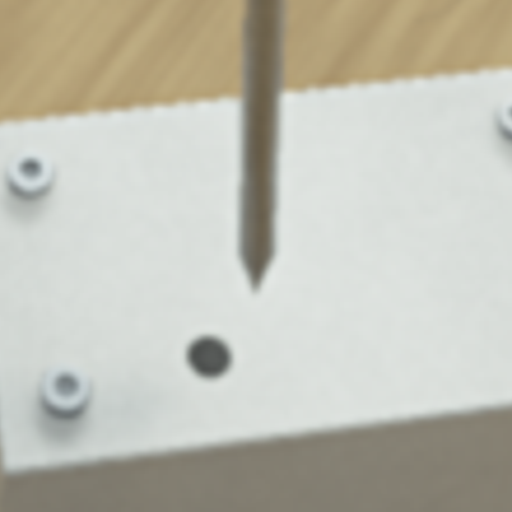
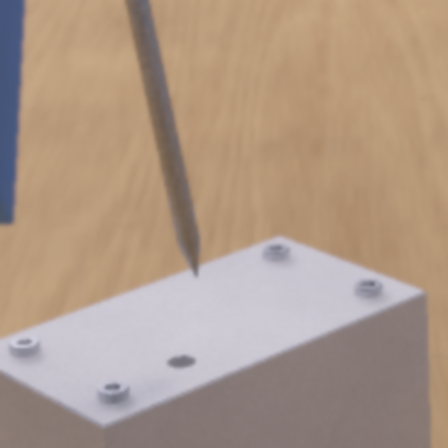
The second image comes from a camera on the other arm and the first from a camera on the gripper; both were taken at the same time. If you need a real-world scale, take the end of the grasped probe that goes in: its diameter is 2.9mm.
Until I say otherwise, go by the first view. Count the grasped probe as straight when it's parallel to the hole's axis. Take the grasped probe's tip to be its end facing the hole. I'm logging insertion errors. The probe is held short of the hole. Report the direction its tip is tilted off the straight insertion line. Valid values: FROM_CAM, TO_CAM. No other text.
TO_CAM
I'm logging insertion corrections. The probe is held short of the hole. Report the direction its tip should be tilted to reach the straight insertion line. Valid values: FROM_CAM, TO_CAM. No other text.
FROM_CAM
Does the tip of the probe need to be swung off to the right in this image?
No.
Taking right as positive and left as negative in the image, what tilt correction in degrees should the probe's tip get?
-6°
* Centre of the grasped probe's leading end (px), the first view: [255, 292]
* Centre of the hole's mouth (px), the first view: [209, 356]
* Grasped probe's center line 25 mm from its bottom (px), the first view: [263, 44]
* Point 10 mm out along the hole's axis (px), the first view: [222, 285]
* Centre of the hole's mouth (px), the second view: [181, 361]
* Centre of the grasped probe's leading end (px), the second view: [196, 276]
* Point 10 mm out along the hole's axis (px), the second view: [176, 287]
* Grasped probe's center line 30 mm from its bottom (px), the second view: [145, 40]
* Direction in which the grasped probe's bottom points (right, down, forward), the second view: [0.19, 0.96, 0.21]
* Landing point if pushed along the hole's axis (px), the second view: [202, 360]
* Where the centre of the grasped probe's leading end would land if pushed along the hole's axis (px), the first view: [239, 371]
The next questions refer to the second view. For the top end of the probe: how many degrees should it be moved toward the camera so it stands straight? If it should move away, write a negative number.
+6°
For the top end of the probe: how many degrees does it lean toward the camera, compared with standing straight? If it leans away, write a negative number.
-6°
